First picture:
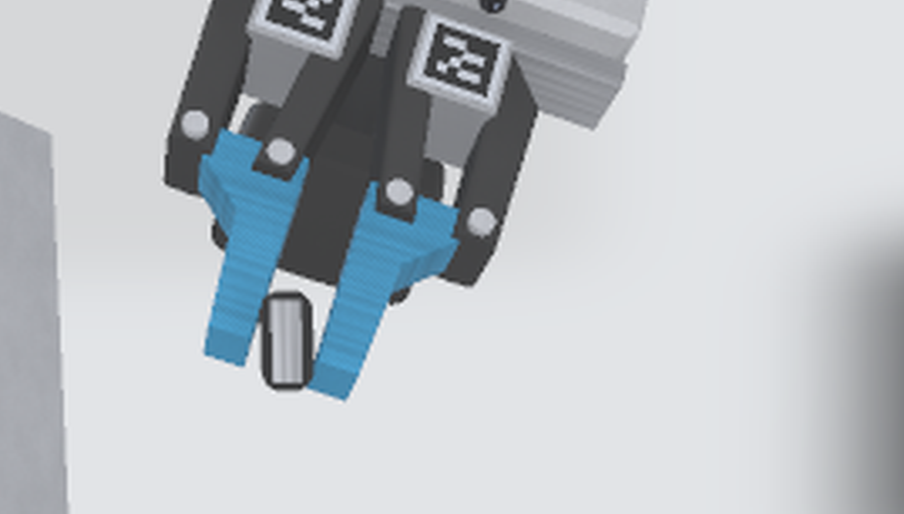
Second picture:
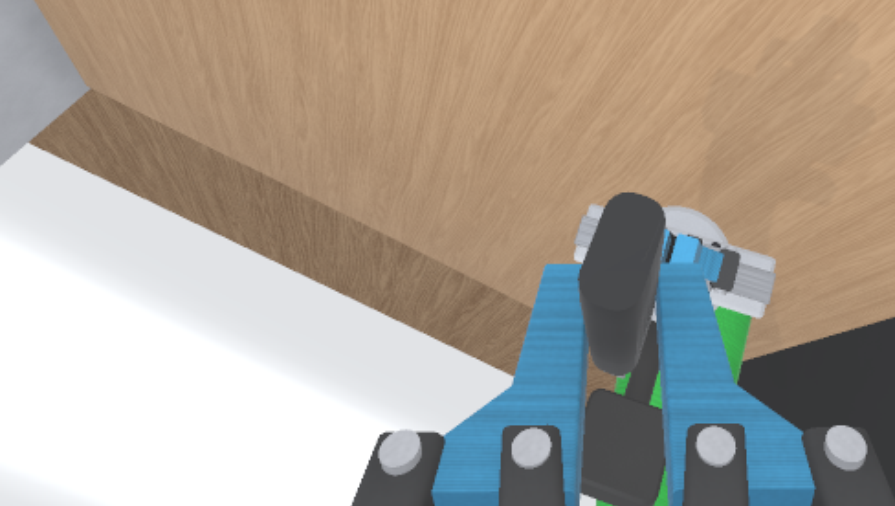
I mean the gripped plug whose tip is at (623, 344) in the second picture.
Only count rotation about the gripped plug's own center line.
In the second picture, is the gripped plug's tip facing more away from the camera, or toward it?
Away
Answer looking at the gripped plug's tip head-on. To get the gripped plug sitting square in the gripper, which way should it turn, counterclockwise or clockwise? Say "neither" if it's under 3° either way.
Clockwise
